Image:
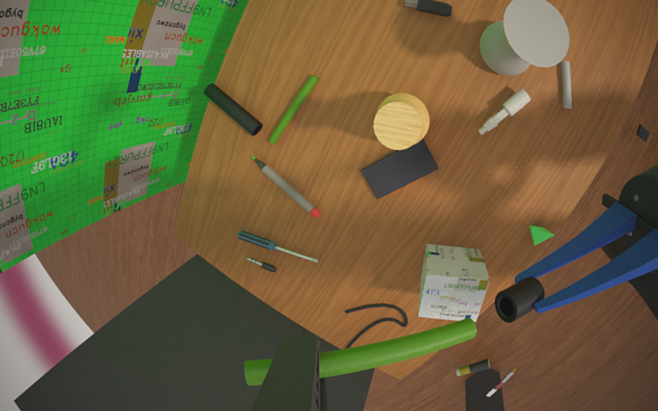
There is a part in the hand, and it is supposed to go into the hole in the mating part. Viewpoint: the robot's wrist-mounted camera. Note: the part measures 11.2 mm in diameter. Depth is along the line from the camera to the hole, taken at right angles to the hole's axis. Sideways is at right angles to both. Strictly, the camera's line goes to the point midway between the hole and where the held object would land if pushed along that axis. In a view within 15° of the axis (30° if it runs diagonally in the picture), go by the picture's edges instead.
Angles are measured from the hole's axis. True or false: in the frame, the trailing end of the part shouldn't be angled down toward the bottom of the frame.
False
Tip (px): (470, 328)
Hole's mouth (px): (505, 307)
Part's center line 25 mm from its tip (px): (427, 341)
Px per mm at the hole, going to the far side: 1.1
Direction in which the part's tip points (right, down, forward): [0.98, -0.09, 0.16]
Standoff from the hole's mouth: 0.0267 m
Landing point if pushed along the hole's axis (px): (506, 309)
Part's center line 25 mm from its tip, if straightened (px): (428, 346)
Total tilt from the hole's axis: 6°
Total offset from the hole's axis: 0.0016 m
